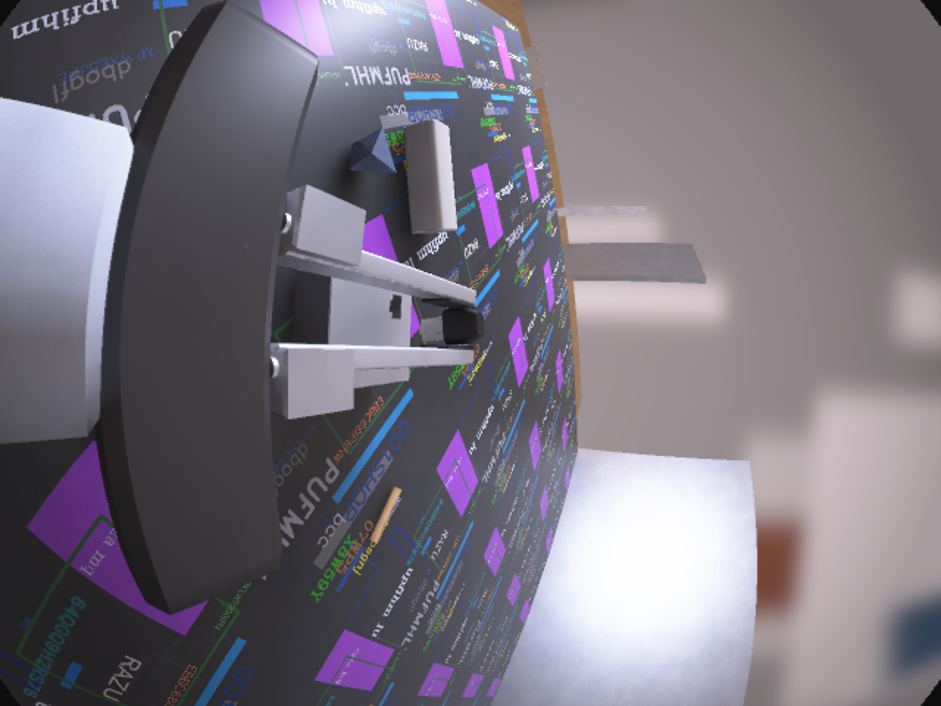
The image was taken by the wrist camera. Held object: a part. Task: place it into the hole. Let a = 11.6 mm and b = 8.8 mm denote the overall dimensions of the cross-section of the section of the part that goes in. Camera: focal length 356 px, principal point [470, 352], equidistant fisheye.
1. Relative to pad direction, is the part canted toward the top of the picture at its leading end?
no
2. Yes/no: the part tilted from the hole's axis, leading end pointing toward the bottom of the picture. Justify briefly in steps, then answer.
Leading end at [424, 330]
30 mm back along its center line: [474, 324]
If it were straight, that would be at [474, 331]
The difference has a component of 7.2 px toward the top of the picture
At about 1.99 px/mm, that's 7.2 / 1.99 = 3.6 mm
Its rear end leans asin(3.6 / 30) = 7° that way, so its leading end points toward the bottom of the picture
=> yes
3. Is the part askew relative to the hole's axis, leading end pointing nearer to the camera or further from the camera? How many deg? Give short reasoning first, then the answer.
Leading end at [424, 330]
30 mm back along its center line: [474, 324]
If it were straight, that would be at [474, 331]
The difference has a component of 0.0 px nearer to the camera
At about 0.86 px/mm, that's 0.0 / 0.86 = 0.0 mm
Its rear end leans asin(0.0 / 30) = 0° that way
=> 0°
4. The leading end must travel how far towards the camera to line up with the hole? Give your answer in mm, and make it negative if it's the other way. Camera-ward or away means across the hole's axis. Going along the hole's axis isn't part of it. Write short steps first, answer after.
Leading end at [424, 330], hole at [396, 306]
Gap along the axis ≈ 11.5 mm
Pushed straight in, it lands at [407, 330]
Its miss has a component of 10.9 px further from the camera
Scale that way ≈ 1.09 px/mm
Offset = 10.9 / 1.09 = 10.0 mm
=> 10.0
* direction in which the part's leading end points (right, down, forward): [-0.89, 0.07, 0.45]
